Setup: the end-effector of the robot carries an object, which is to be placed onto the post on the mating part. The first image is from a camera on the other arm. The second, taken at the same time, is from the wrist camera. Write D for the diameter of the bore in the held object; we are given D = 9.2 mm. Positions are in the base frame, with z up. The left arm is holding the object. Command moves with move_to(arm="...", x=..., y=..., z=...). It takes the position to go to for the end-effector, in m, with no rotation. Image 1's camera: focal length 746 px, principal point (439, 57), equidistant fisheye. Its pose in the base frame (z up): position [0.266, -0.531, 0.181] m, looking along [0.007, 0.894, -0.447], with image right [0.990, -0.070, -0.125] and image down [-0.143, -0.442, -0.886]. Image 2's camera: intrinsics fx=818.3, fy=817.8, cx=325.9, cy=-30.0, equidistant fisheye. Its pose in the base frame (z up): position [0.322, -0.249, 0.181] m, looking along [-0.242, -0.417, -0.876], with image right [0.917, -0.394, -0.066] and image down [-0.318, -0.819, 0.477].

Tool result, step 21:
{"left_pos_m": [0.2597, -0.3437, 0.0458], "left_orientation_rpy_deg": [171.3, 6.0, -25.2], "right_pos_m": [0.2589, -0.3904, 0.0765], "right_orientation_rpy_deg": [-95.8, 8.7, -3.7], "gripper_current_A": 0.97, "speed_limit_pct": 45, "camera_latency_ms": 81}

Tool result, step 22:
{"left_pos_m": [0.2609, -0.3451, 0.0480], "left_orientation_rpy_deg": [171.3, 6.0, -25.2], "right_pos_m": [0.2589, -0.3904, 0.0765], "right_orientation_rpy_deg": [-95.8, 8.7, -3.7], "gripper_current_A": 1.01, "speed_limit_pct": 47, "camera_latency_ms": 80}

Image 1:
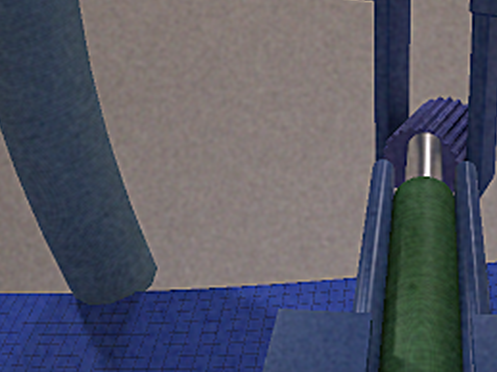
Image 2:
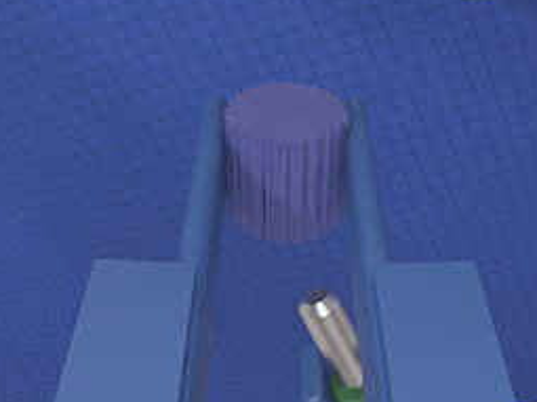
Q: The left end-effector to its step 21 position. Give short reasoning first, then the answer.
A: Now at [0.2609, -0.3451, 0.0480]
Move by [-0.0012, 0.0014, -0.0022]
x: 0.2609 - 0.0012 = 0.2597
y: -0.3451 + 0.0014 = -0.3437
z: 0.0480 - 0.0022 = 0.0458
Final answer: move_to(arm="left", x=0.2597, y=-0.3437, z=0.0458)
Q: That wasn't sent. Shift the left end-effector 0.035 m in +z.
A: move_to(arm="left", x=0.2609, y=-0.3451, z=0.0830)
